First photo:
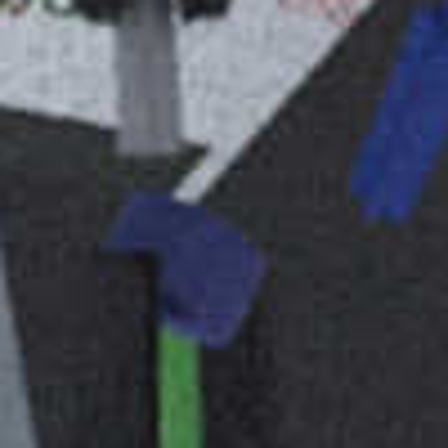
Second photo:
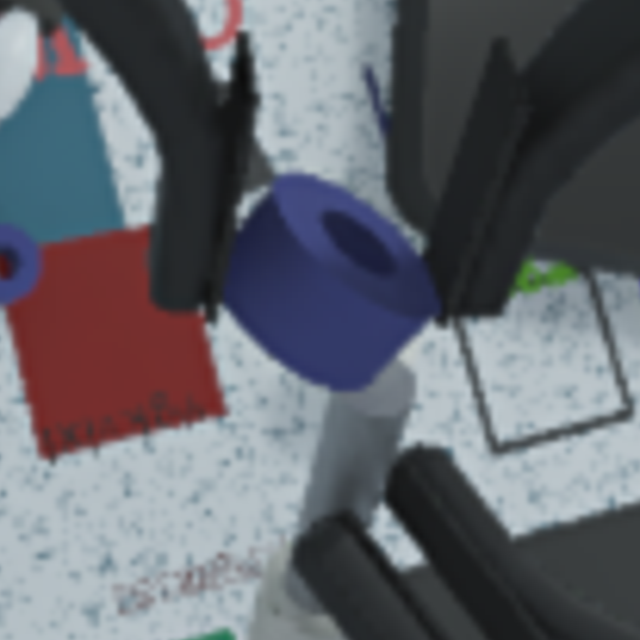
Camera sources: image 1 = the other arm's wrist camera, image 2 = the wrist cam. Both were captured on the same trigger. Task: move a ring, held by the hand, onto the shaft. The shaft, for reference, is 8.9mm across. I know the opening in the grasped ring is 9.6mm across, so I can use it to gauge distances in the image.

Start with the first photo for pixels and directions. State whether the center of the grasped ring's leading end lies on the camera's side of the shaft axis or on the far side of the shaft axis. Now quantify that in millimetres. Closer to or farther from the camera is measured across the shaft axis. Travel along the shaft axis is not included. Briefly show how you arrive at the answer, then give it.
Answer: The first photo: leading end at (195, 234), shaft at (151, 151)
The second photo: leading end at (291, 318), shaft at (375, 382)
Let g be the gap along the axis, d the offset away from the first photo's camera, and s the offset to the right in the first photo
s ≈ 5.4 mm
In the first photo it looks 11.8 mm out along the axis: 0.99 g + 0.12 d = 11.8
In the second photo it looks -10.0 mm across the axis (right is positive): -0.97 d - 0.24 s = -10.0
Solving: g = 10.8 mm, d = 9.0 mm
So: 9.0 mm to the far side

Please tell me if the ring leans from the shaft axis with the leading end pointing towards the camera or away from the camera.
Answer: away

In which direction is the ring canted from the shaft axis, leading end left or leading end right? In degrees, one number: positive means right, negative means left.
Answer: 29
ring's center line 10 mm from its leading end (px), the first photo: (164, 294)
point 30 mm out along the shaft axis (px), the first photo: (165, 381)
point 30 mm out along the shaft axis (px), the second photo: (429, 202)
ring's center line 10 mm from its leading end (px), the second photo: (351, 251)
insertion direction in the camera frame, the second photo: [0.01, 0.65, 0.76]
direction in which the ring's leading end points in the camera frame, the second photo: [-0.52, 0.71, 0.48]
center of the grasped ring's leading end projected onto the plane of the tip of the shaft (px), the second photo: (279, 377)
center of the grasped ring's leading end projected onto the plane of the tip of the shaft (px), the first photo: (190, 158)
